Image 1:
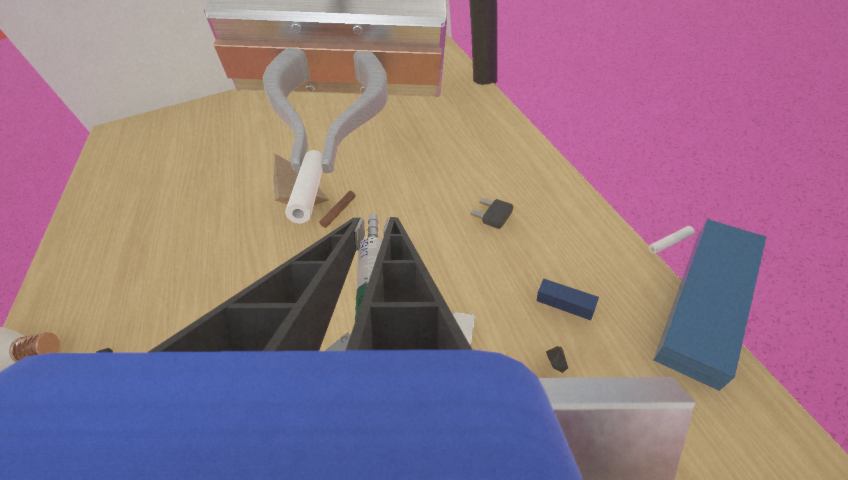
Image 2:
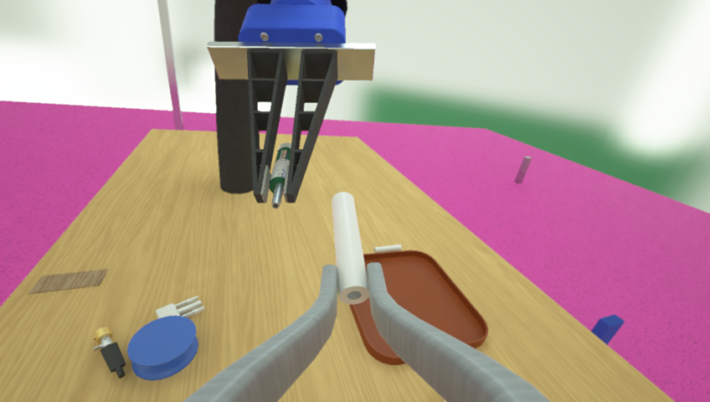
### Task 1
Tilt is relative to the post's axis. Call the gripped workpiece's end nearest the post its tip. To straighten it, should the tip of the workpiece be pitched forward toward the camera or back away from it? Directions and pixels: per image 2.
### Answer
The tip should be pitched back away from the camera.
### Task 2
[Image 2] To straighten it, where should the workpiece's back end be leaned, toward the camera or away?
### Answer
It should be leaned toward the camera.
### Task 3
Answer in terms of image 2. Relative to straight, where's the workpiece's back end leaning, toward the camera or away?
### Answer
It's leaning away from the camera.
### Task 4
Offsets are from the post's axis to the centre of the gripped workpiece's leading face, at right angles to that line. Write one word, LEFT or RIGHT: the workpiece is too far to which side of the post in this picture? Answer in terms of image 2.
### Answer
RIGHT
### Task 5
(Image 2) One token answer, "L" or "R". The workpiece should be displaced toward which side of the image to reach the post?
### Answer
L
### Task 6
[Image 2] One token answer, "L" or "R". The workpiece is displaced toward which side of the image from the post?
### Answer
R
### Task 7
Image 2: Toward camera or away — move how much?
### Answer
5 mm away from the camera.
